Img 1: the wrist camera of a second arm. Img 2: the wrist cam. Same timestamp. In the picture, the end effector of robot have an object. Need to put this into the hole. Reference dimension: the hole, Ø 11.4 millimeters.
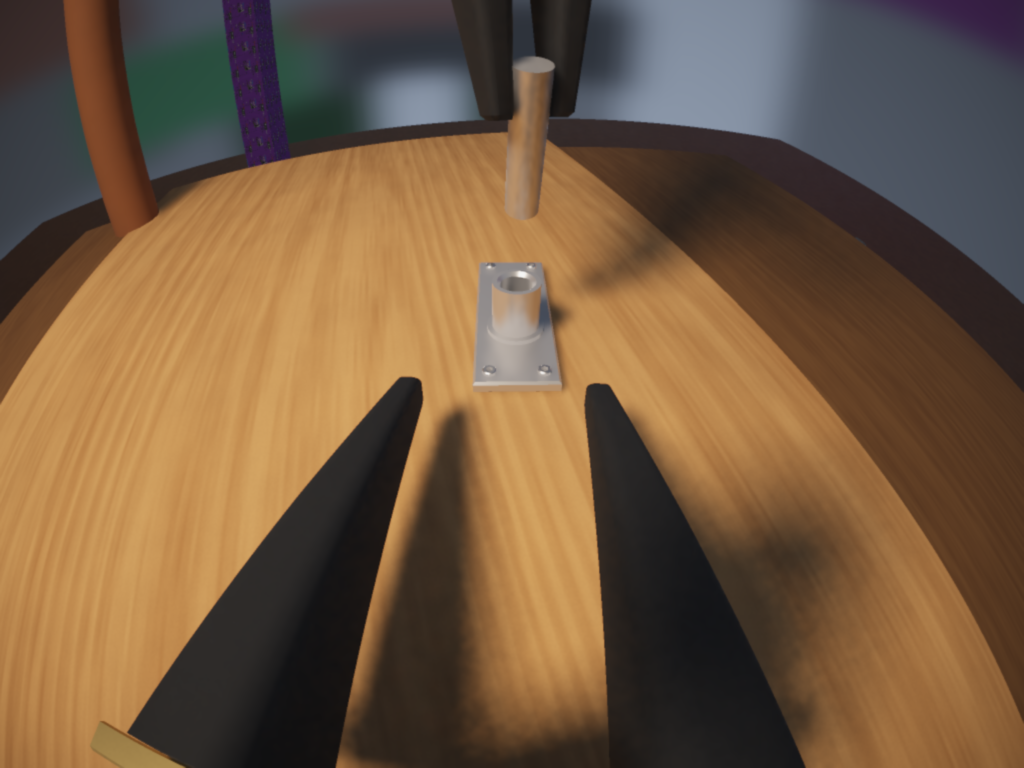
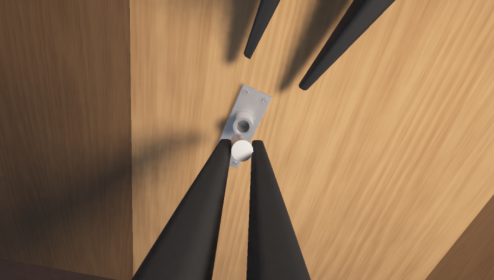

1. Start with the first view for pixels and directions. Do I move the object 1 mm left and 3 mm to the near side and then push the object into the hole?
No. Tilt the object's back end 19° to the far side, pivoting on its tip. Then make that move, and push it straight in.
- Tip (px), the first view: (521, 208)
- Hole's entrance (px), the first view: (516, 281)
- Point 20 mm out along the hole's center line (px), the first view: (518, 229)
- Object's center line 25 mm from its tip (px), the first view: (526, 146)
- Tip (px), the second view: (237, 141)
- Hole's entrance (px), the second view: (242, 127)
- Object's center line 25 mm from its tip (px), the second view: (239, 145)
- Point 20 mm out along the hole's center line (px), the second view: (241, 135)
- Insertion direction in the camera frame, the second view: [0.04, -0.39, 0.92]
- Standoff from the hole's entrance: 26 mm
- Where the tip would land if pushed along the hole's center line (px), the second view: (240, 129)
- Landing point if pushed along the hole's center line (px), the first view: (519, 276)
